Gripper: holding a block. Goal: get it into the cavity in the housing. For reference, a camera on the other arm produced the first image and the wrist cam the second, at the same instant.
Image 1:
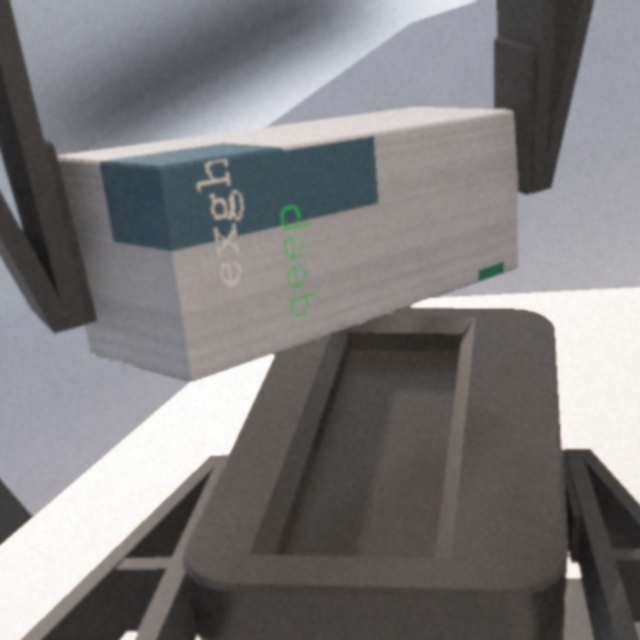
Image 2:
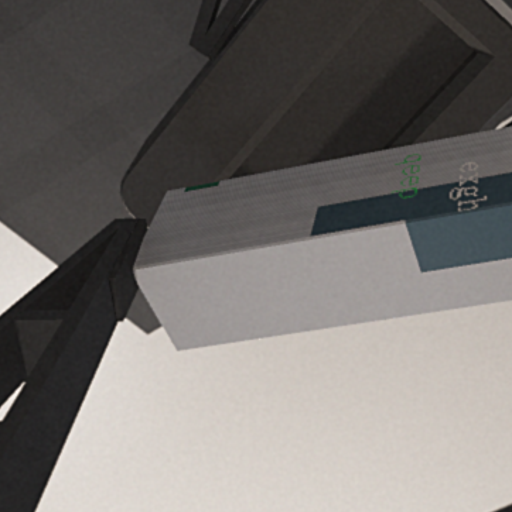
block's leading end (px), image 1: [331, 307]
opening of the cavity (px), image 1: [383, 413]
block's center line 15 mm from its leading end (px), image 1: [319, 183]
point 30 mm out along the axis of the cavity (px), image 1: [368, 189]
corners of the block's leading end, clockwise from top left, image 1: [91, 356], [423, 255], [518, 269], [192, 384]
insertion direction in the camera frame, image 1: [0.01, 0.82, 0.57]
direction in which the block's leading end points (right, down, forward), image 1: [0.03, 0.90, 0.43]
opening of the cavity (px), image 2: [328, 144]
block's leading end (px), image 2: [349, 202]
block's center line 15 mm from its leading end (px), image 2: [337, 258]
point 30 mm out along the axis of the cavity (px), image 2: [315, 225]
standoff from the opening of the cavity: 0.0151 m
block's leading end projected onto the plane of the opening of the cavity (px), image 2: [353, 164]
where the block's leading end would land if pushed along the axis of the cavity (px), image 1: [340, 412]

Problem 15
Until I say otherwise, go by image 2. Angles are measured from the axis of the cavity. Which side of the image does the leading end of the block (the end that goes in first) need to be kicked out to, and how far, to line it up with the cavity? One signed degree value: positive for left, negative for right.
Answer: 3°

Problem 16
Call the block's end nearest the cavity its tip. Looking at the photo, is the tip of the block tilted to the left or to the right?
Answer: To the right.

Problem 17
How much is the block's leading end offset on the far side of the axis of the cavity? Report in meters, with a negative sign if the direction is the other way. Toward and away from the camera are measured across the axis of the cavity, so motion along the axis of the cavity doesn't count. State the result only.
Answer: +0.0031

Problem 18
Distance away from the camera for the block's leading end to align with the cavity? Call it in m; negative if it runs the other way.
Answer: -0.0031

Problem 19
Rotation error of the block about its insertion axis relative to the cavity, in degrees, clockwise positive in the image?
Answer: +34

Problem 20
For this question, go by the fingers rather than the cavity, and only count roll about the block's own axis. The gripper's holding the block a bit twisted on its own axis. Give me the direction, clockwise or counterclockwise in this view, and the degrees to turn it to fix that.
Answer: Clockwise, 16°

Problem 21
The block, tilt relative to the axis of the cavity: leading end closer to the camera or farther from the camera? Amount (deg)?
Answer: 8 degrees closer

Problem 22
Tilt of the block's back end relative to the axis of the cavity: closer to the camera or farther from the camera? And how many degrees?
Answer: 8 degrees farther

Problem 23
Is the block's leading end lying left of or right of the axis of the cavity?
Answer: right

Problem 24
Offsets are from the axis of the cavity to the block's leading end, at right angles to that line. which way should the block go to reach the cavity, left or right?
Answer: left
